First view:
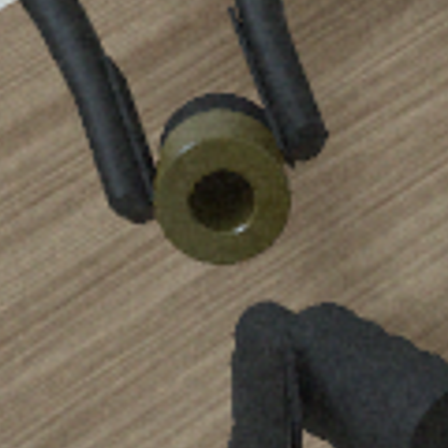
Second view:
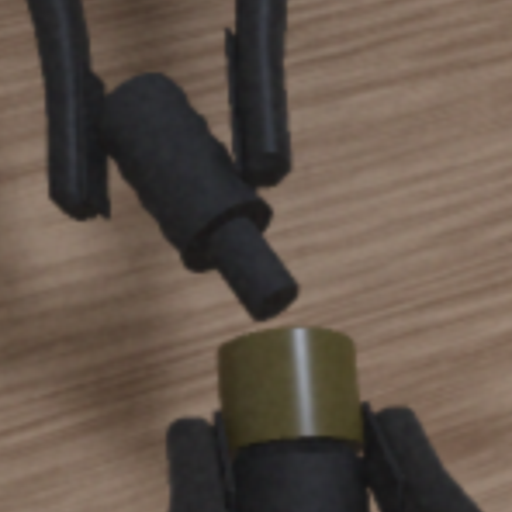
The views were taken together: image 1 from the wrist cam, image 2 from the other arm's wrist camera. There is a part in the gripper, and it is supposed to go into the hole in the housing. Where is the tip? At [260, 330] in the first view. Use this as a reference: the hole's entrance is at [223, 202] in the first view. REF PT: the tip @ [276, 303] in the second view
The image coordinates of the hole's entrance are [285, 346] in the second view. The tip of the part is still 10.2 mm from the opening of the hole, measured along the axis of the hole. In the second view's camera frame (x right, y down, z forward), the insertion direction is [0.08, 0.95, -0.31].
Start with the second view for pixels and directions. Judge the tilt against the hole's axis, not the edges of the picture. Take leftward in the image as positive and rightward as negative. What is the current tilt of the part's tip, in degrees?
-29°
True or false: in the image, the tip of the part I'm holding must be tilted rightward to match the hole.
False
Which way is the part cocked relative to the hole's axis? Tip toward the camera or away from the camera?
Toward
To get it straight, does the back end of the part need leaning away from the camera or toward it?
Toward the camera
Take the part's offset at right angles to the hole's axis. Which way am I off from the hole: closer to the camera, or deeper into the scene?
Deeper into the scene.
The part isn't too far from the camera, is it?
Yes, it is.
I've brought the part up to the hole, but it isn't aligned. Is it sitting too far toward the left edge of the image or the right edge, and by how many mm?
The left edge, 0.7 mm
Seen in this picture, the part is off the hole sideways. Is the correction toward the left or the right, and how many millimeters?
Toward the right, 0.7 mm
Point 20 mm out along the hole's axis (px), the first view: [225, 256]
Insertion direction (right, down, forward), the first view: [-0.14, -0.32, 0.94]
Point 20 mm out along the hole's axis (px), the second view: [273, 196]
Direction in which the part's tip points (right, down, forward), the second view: [0.55, 0.75, -0.38]
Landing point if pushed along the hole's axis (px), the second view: [282, 376]
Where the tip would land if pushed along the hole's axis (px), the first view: [257, 299]
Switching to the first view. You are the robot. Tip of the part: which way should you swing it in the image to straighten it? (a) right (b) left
a
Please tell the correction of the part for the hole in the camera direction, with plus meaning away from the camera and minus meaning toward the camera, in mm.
-13.4 mm
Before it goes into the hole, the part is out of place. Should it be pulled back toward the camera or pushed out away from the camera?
Pulled back
